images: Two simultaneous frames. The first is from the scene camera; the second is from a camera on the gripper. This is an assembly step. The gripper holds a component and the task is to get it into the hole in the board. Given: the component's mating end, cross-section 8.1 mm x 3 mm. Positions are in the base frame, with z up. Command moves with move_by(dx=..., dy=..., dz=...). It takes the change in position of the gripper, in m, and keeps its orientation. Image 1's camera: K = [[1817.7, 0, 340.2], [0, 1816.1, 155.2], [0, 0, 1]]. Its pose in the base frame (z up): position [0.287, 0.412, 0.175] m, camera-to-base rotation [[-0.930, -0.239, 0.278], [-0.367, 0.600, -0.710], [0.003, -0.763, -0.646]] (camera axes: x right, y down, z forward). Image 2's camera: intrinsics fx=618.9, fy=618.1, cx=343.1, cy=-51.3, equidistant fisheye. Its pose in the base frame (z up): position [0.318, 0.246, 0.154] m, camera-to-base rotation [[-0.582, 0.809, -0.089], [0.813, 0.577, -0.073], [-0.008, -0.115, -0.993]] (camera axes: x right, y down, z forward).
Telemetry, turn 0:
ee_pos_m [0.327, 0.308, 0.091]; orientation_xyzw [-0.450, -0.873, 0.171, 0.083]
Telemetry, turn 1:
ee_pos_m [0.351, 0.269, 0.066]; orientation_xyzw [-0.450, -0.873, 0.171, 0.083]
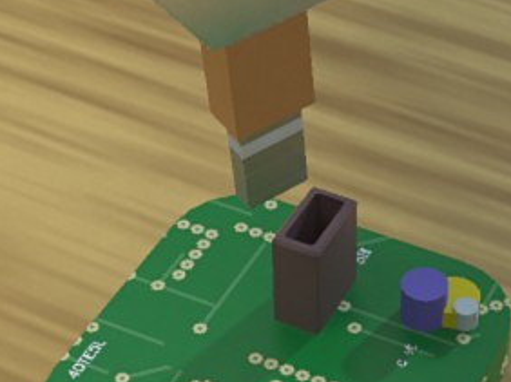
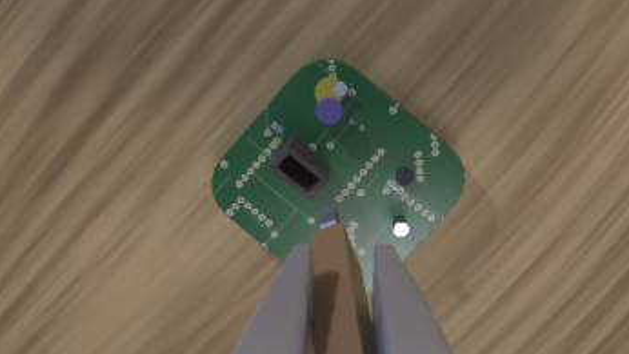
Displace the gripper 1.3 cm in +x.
move_by(dx=0.013, dy=0.000, dz=0.000)

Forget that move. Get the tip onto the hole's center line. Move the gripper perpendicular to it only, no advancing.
move_by(dx=-0.001, dy=-0.010, dz=0.000)
